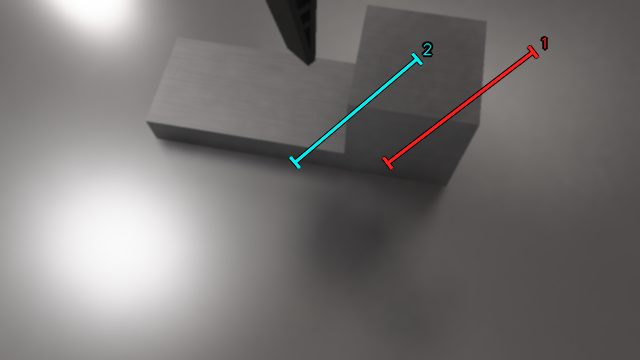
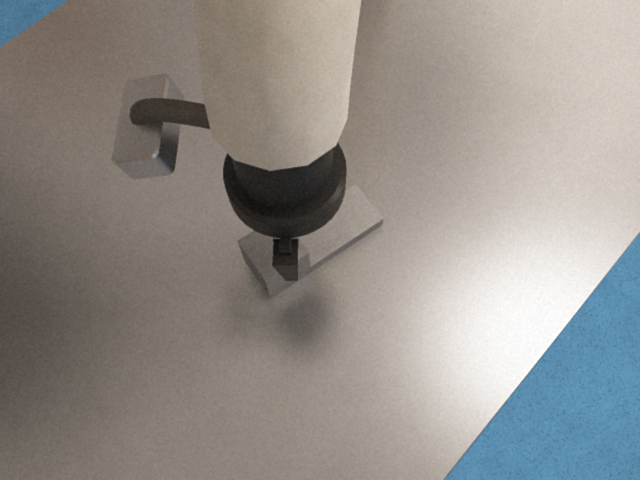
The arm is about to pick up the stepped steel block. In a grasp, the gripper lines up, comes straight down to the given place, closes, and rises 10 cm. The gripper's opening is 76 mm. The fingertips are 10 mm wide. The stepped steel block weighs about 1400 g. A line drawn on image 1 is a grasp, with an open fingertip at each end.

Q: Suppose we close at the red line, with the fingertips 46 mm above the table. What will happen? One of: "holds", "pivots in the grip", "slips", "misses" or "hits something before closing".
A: slips

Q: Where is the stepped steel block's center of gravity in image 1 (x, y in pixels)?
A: (351, 101)
